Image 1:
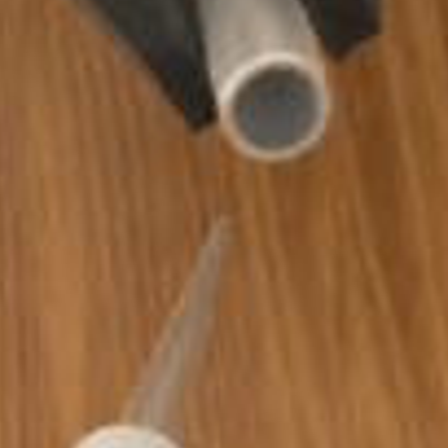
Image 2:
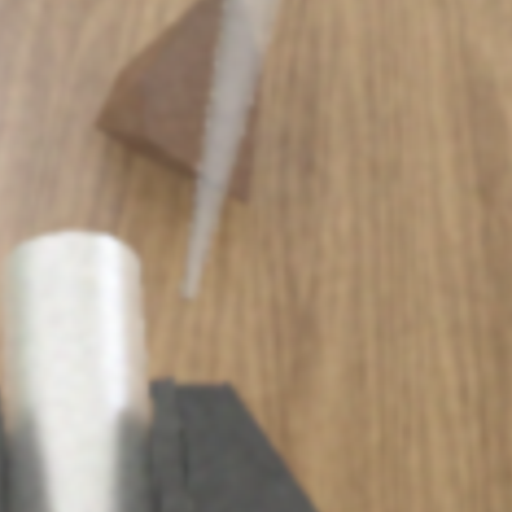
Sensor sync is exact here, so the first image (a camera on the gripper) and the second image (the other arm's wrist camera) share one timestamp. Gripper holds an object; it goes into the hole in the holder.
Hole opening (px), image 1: (276, 110)
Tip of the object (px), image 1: (226, 220)
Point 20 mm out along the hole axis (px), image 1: (302, 208)
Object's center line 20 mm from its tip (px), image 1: (190, 322)
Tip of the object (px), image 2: (187, 300)
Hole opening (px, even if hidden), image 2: (70, 264)
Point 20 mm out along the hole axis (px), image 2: (61, 74)
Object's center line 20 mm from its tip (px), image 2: (228, 111)
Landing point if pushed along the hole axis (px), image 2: (187, 303)
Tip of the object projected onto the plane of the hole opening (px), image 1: (225, 218)

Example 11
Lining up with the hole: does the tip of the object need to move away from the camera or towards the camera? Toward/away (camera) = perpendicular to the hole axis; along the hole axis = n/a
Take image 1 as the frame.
Towards

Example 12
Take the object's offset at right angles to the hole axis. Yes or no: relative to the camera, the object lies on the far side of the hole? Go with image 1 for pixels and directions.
Yes

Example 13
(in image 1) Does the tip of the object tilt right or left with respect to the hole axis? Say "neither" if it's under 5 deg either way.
Right

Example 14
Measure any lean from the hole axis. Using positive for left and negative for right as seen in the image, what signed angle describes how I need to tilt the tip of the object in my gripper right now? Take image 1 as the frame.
16.7°

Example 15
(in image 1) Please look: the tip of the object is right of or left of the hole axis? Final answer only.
Left

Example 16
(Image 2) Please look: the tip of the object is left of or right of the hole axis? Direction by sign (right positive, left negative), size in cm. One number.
+1.1

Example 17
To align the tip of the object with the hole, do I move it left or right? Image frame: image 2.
Left
